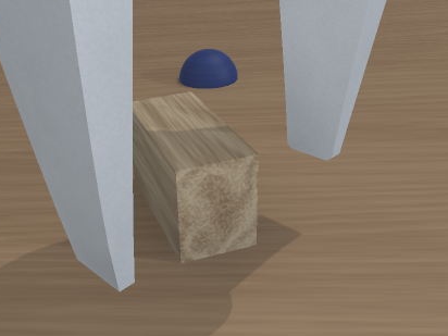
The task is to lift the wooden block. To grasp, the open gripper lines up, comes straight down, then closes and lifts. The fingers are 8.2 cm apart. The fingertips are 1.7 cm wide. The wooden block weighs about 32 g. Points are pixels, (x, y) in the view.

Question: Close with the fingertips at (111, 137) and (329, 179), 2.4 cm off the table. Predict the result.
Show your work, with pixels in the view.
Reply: Way in: clear.
The fingers overlap it by 1.0 cm from their tips.
Width at the pads: 4.6 cm
Once gripped, the pads press on it head-on.
Weight: about 32 g
Center of mass: (186, 168), 0.0 cm horizontally from the middle of where it's gripped
The pads can hold that.
Answer: It's held firmly, and lifts cleanly.
